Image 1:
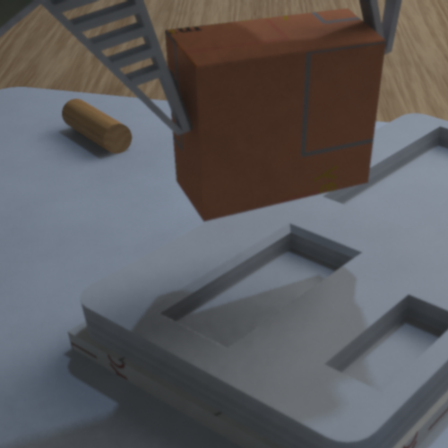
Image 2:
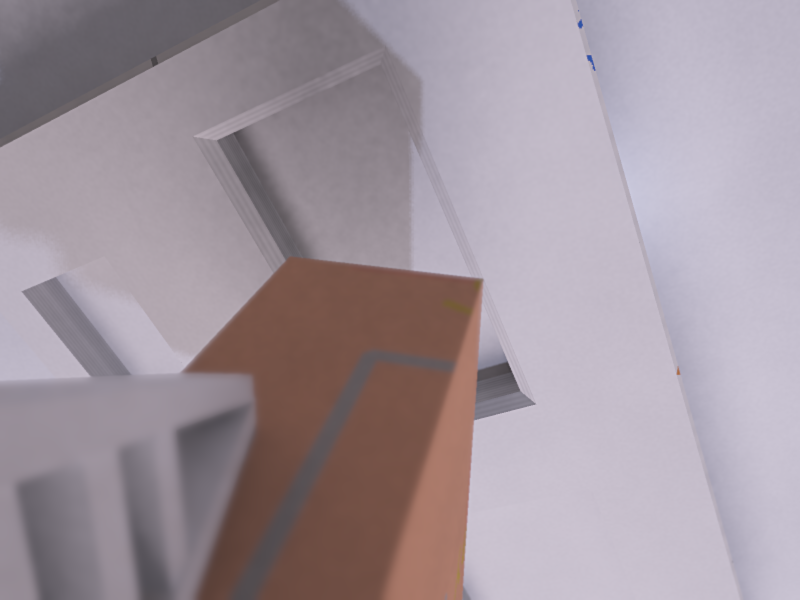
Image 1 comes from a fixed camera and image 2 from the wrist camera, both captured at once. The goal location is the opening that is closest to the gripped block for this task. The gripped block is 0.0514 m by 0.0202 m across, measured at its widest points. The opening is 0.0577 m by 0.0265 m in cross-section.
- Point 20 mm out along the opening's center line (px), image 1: (257, 221)
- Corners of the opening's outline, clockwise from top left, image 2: (211, 144), (378, 67), (521, 398), (380, 435)
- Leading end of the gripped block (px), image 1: (274, 182)
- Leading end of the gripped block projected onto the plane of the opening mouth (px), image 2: (411, 328)
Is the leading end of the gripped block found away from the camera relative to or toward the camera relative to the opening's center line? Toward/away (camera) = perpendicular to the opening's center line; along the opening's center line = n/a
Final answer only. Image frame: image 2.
Away
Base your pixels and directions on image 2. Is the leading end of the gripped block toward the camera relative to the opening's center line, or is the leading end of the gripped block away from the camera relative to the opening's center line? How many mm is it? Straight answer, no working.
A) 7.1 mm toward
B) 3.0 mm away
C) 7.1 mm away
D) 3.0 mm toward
C
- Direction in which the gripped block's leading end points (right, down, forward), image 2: [0.26, -0.50, 0.83]
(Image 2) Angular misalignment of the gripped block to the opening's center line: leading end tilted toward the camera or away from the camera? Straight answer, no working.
Toward
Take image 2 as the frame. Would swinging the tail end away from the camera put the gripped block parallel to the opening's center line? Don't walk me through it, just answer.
No
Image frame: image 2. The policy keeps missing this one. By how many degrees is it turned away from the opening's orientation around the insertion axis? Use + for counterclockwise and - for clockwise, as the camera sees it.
-23°
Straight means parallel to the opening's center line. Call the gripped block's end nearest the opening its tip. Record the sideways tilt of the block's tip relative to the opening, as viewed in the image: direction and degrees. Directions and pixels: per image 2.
Right, 8°
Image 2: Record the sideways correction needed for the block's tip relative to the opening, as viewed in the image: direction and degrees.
Left, 8°
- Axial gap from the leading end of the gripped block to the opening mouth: 28.0 mm
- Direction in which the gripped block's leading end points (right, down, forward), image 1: [-0.13, 0.71, 0.69]
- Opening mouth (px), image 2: (379, 282)
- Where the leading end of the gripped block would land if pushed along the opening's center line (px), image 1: (279, 263)
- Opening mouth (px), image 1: (261, 278)
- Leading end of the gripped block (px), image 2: (389, 452)
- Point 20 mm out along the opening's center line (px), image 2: (357, 356)
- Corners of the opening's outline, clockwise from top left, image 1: (158, 307), (290, 227), (353, 252), (226, 342)
